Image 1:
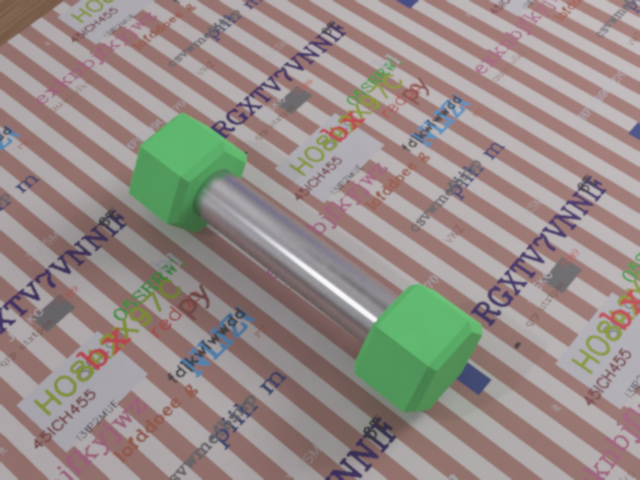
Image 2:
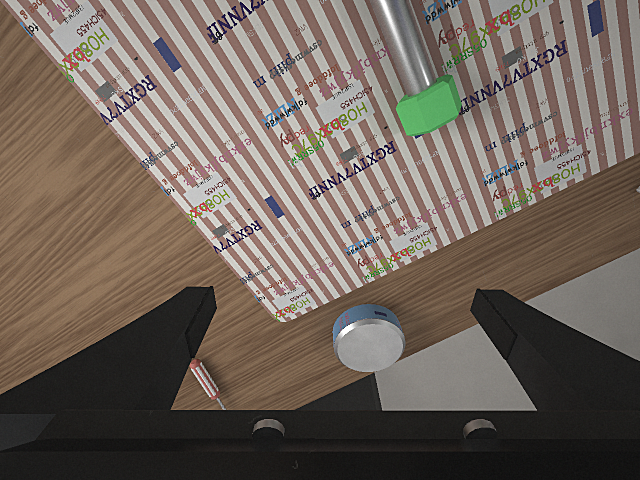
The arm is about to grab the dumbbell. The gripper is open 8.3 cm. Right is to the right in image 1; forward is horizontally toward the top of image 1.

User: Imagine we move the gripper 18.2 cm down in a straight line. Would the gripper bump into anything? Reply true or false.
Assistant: false
